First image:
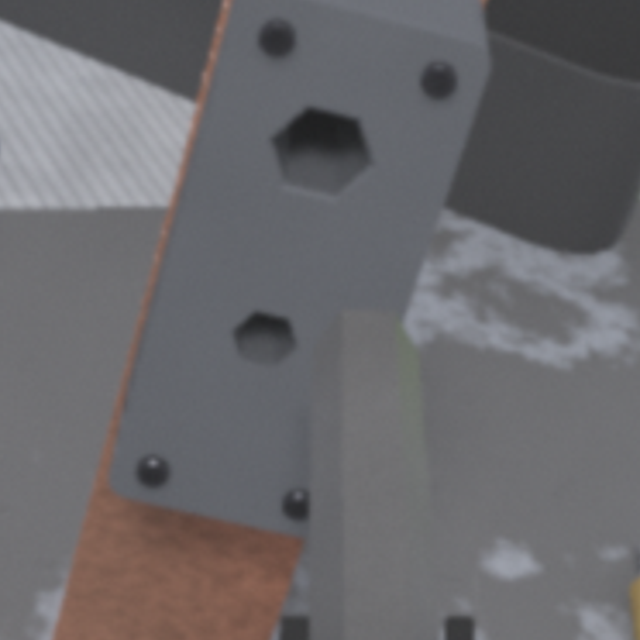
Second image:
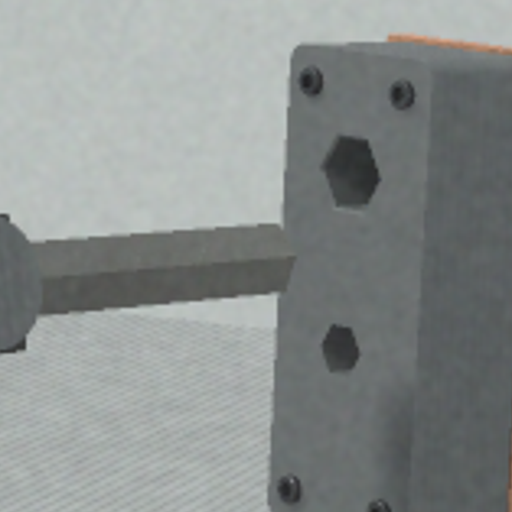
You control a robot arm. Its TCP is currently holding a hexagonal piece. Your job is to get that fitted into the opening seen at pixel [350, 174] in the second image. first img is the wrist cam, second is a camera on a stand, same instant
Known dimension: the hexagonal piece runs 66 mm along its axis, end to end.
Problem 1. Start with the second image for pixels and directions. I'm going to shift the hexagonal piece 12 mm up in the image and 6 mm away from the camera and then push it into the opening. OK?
No. Turn the hexagonal piece 13 degrees clockwise, as seen from its back end. Then make that move, and slide it straight in.
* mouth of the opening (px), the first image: x=321, y=154
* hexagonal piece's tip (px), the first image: x=365, y=349
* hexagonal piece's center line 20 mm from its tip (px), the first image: x=368, y=456
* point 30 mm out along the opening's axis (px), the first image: x=315, y=281
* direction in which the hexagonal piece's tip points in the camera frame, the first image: [-0.02, -0.43, 0.90]
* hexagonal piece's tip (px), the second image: x=268, y=259
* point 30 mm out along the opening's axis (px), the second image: x=203, y=184
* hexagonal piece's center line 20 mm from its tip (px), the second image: x=166, y=268
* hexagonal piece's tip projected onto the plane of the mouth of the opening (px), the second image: x=385, y=249
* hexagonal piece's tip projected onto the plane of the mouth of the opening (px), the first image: x=365, y=243
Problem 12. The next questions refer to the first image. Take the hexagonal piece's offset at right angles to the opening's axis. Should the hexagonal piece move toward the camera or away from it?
toward
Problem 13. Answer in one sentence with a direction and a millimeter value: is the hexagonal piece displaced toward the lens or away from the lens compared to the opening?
It is displaced 12 mm away from the lens.
